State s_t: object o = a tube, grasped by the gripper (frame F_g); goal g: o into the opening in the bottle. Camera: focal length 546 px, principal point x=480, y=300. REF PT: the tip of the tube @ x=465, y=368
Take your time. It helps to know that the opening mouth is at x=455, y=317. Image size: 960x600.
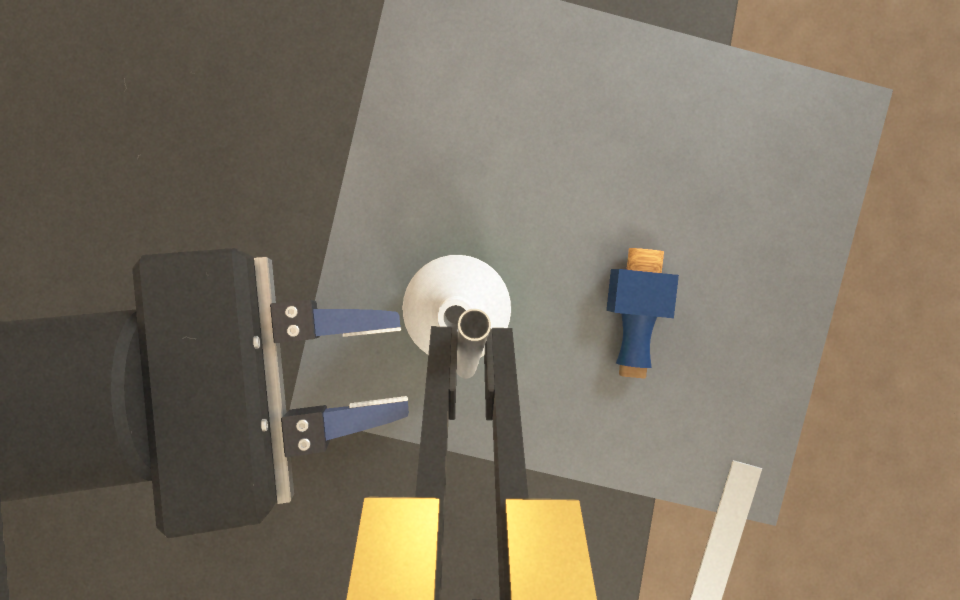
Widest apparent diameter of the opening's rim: 25 px
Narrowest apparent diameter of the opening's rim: 24 px
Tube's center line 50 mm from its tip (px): x=469, y=351
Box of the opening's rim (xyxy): [443, 305, 468, 329]
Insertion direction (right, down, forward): [-0.03, -0.05, 1.00]
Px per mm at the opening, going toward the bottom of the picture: 2.2
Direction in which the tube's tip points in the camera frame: [-0.05, 0.24, 0.97]
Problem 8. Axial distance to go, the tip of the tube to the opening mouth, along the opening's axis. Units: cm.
Hard to tell when looking along the axis: about 0.00 to 1.30 cm. A side view would help.
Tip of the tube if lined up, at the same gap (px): x=455, y=317
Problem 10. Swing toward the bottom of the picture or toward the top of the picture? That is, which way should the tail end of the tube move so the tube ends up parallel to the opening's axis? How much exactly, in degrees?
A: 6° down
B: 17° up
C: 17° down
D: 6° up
C
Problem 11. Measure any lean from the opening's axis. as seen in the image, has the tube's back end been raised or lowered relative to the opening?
it's been raised.
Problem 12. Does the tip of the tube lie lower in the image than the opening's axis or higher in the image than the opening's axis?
Lower
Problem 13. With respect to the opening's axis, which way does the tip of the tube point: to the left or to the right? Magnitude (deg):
Left, 1°
